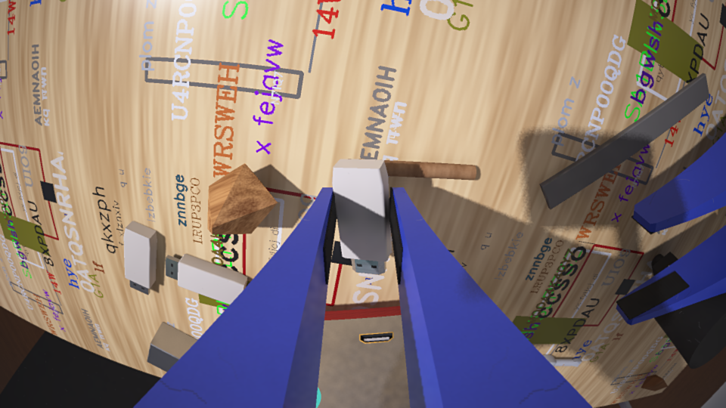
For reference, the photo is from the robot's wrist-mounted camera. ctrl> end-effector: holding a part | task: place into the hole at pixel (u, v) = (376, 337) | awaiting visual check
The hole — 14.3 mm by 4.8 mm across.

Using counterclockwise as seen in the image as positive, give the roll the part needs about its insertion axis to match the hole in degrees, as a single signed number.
15

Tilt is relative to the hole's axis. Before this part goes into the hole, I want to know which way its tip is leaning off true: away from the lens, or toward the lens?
Away from the lens

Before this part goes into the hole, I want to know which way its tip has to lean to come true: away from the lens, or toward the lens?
Toward the lens

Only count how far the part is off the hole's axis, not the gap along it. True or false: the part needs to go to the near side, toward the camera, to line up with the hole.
True

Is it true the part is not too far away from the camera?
No

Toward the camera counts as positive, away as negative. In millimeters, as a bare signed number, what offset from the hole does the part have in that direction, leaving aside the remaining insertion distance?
-11.9
